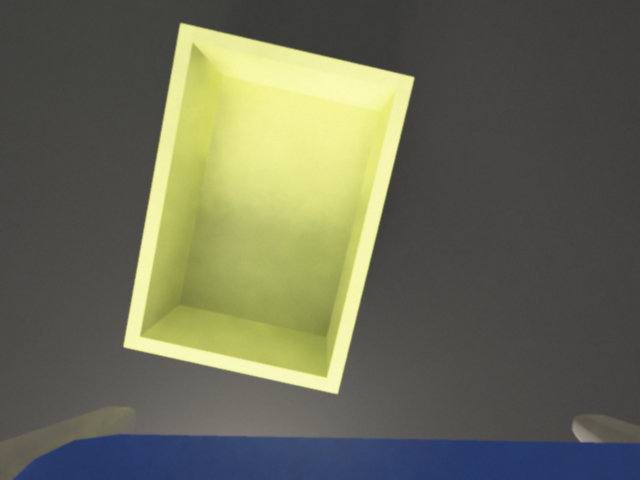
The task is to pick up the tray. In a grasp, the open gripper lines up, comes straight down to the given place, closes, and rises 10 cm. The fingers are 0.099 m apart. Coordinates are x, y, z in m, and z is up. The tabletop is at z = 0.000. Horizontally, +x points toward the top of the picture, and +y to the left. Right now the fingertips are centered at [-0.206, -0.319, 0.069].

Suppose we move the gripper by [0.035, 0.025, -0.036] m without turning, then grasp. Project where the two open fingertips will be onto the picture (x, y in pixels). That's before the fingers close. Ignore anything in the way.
[100, 244] and [429, 248]

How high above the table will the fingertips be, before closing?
0.033 m

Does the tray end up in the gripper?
Yes.

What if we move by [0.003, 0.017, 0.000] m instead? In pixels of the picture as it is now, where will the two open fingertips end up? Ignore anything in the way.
[62, 406] and [498, 413]
